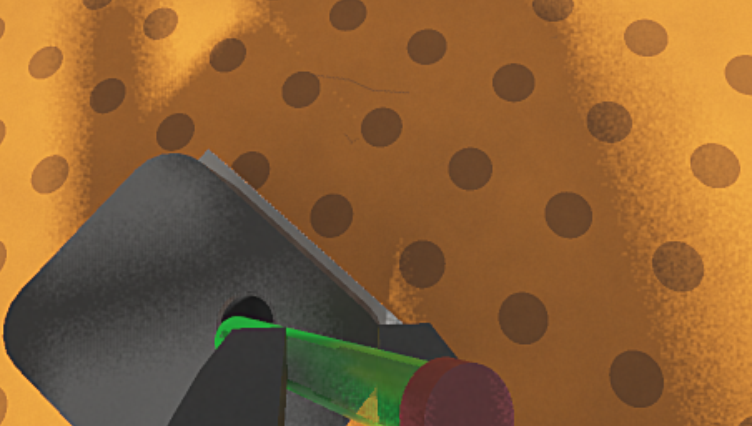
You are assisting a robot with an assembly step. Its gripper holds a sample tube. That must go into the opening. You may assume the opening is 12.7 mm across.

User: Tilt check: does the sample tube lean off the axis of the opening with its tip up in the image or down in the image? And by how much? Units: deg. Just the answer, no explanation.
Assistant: up, 1°
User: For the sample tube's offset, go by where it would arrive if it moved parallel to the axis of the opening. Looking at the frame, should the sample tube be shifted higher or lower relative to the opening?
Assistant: Higher
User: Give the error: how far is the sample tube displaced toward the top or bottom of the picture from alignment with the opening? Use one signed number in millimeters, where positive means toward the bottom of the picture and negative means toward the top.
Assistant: +1.6 mm
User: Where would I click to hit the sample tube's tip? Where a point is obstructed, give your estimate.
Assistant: [234, 338]
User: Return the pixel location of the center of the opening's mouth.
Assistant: [246, 323]
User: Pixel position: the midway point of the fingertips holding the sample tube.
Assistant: [332, 348]
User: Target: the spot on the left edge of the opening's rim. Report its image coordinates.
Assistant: [220, 323]
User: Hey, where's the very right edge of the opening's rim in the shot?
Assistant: [272, 323]
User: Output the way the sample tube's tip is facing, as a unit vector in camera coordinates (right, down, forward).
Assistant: [-0.45, 0.27, 0.85]
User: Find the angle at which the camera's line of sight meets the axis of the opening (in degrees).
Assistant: 10°
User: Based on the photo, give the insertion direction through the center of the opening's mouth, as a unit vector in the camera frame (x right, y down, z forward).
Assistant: [-0.03, 0.32, 0.95]
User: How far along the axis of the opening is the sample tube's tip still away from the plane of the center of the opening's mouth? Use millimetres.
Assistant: Hard to tell when looking along the axis: roughly 17 to 37 mm. A side view would help.
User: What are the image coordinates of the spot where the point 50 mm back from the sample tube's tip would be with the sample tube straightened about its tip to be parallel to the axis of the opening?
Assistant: [172, 365]
